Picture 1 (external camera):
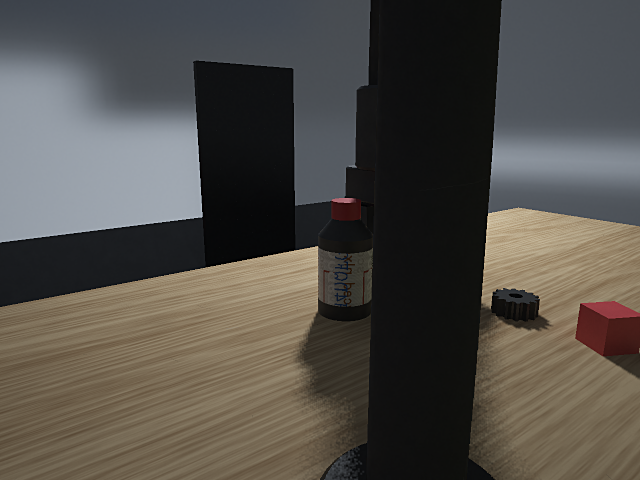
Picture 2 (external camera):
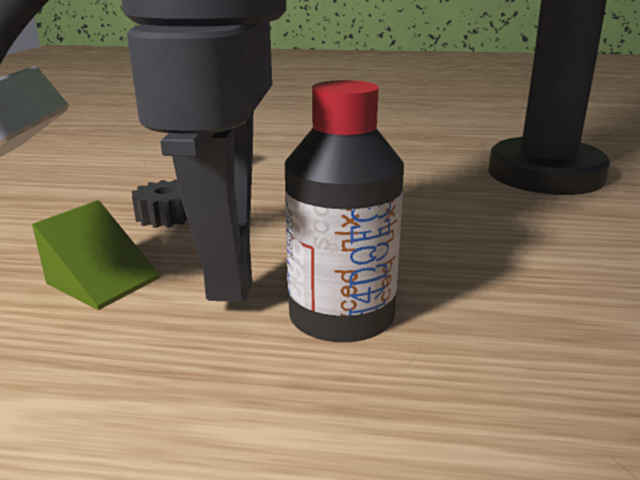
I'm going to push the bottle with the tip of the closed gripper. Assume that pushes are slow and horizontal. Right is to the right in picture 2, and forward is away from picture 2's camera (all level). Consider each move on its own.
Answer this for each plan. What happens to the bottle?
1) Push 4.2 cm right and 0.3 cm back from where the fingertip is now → It slides along, and stays upright.
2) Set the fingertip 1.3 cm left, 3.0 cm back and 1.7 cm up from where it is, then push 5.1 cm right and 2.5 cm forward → It slides along, and stays upright.
